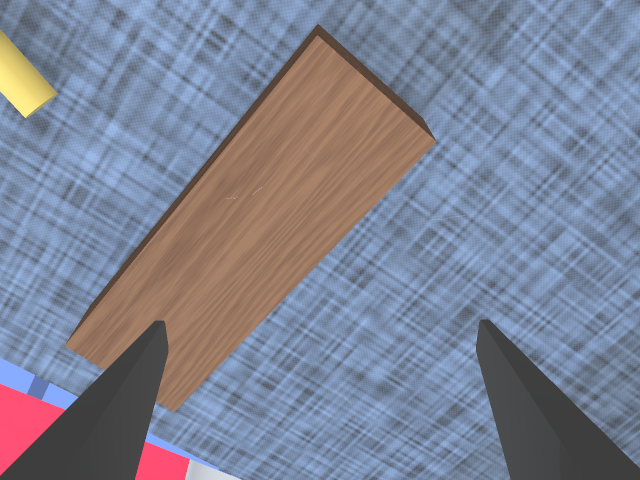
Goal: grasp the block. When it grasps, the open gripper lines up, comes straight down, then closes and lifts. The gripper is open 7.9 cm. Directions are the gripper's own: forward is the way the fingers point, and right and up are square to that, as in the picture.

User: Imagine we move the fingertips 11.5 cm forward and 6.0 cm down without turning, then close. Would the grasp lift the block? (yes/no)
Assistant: no

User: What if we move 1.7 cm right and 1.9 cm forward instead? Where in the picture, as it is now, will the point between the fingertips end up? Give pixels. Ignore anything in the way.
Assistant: (380, 295)
